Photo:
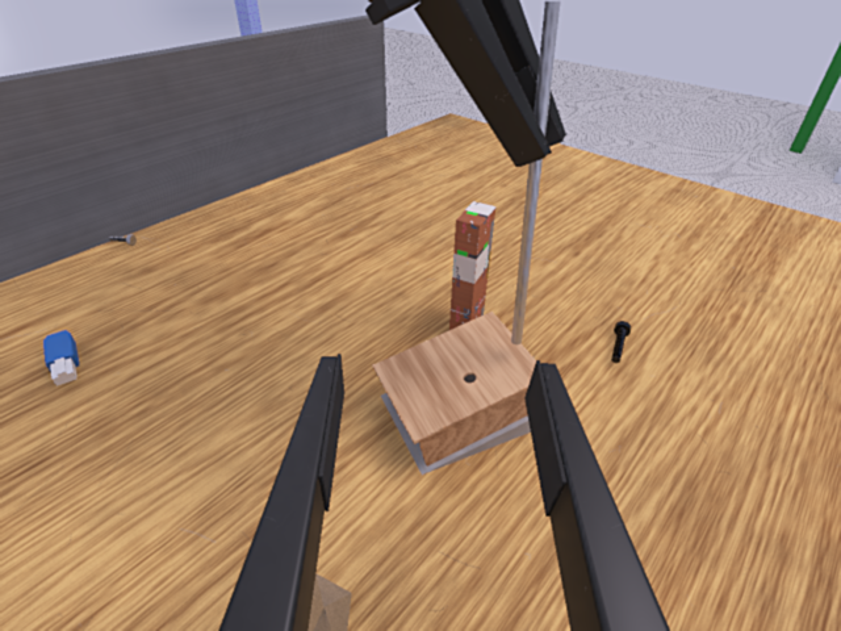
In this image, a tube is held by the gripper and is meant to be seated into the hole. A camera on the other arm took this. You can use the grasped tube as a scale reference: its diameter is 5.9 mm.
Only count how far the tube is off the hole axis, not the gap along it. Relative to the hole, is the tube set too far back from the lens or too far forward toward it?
Too far back from the lens, 14.5 mm.

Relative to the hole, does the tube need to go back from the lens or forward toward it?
Forward toward the lens, 14.5 mm.

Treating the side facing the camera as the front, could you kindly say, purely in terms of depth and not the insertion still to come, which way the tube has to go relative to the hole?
Toward the front

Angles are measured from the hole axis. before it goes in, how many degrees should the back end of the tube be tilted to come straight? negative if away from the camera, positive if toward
+12°

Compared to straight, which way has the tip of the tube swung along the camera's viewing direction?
Toward the camera

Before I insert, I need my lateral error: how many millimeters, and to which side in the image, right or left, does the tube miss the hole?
27.1 mm, right

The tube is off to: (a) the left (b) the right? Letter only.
b

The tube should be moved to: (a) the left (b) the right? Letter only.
a

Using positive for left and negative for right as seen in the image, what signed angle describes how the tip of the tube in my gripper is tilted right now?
8°

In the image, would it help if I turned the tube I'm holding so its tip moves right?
Yes
